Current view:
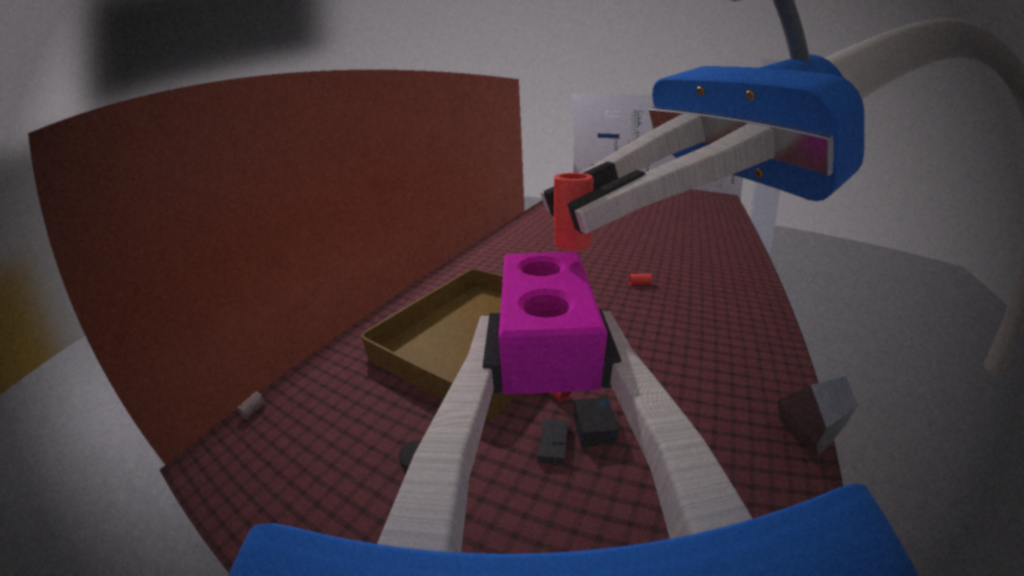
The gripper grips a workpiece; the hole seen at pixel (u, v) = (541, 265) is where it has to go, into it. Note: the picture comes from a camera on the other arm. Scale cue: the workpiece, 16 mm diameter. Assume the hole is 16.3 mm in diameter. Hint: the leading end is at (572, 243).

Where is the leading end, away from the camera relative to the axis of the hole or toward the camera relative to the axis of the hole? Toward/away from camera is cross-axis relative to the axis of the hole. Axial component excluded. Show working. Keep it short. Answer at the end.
Leading end at (572, 243), hole at (541, 265)
Gap along the axis ≈ 6.9 mm
Pushed straight in, it lands at (572, 258)
Its miss has a component of 7.7 px away from the camera
Scale that way ≈ 0.97 px/mm
Offset = 7.7 / 0.97 = 7.9 mm
Answer: away
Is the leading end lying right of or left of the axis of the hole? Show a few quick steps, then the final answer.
Leading end at (572, 243), hole at (541, 265)
Gap along the axis ≈ 6.9 mm
Pushed straight in, it lands at (572, 258)
Its miss has a component of 31.3 px right
Scale that way ≈ 2.35 px/mm
Offset = 31.3 / 2.35 = 13.3 mm
Answer: right
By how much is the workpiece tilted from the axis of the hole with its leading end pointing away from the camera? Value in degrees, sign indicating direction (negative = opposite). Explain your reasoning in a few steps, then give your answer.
Leading end at (572, 243)
20 mm back along its center line: (573, 197)
If it were straight, that would be at (573, 197)
The difference has a component of 0.0 px away from the camera
At about 0.63 px/mm, that's 0.0 / 0.63 = 0.0 mm
Its tail end leans asin(0.0 / 20) = 0° that way
Answer: 0
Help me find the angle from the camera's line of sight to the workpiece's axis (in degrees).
69°
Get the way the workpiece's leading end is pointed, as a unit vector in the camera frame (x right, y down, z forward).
[0.05, 0.89, 0.45]
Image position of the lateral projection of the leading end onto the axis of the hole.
(540, 250)
